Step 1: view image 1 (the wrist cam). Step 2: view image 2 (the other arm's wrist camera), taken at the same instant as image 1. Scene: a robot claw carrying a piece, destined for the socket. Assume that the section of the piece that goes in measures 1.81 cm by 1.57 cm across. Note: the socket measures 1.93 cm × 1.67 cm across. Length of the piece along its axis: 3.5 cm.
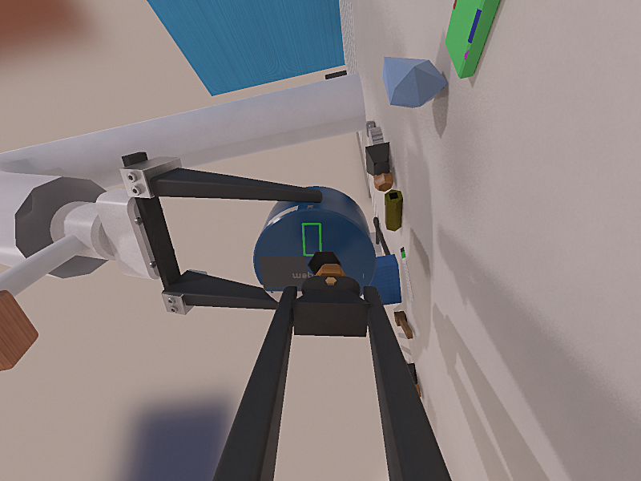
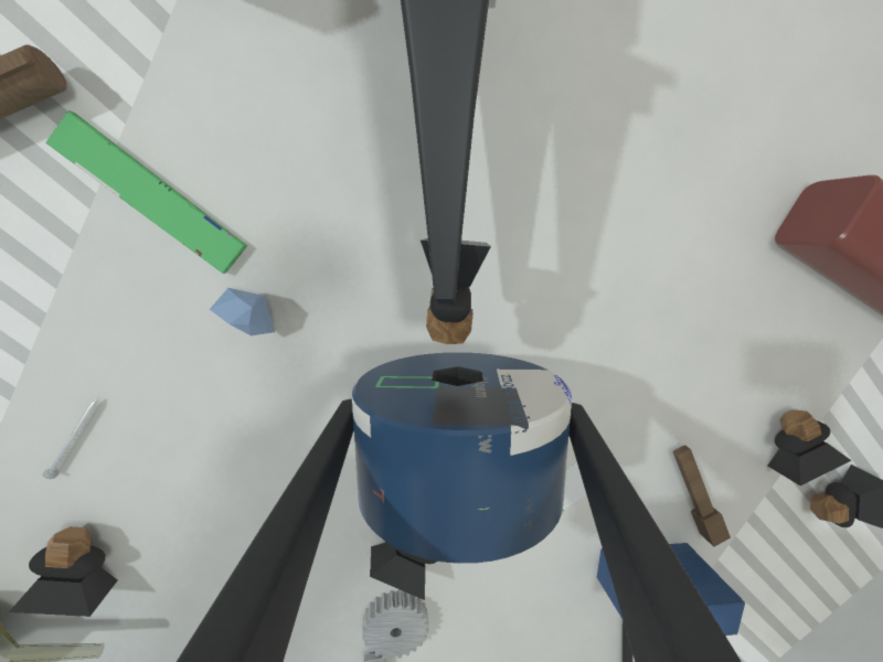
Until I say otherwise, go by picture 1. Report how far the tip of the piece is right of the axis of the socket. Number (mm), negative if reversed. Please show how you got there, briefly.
Tip at (330, 271), socket at (324, 265)
Gap along the axis ≈ 12.4 mm
Pushed straight in, it lands at (330, 259)
Its miss has a component of 5.9 px right
Scale that way ≈ 1.71 px/mm
Offset = 5.9 / 1.71 = 3.5 mm
So: +3.5
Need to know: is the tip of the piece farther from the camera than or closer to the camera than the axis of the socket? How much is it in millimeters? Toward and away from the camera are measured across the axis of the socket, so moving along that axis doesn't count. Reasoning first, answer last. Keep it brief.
Picture 1: tip at (330, 271), socket at (324, 265)
Picture 2: tip at (448, 339), socket at (457, 375)
Let g be the gap along the axis, d the offset away from picture 1's camera, and s the offset to the right in picture 1
s ≈ 3.5 mm
In picture 1 it looks 3.5 mm out along the axis: 0.54 g + 0.84 d - 0.02 s = 3.5
In picture 2 it looks 12.8 mm out along the axis: 0.94 g - 0.01 d + 0.34 s = 12.8
Solving: g = 12.3 mm, d = -3.7 mm
So: Closer, 3.7 mm
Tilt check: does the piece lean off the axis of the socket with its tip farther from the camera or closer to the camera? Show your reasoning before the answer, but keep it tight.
If it were straight, the piece would be seen about 34° from end-on
It's seen about 39° from end-on
Its back end leans 39 - 34 = 5° farther from the camera, so its tip points closer to the camera
So: Closer
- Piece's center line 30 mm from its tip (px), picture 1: (330, 312)
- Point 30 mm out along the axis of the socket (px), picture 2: (458, 292)
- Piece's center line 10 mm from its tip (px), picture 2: (450, 312)
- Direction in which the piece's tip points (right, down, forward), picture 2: [-0.09, 0.96, 0.25]
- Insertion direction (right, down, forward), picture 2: [0.00, 0.97, 0.24]
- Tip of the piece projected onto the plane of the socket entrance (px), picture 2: (448, 372)
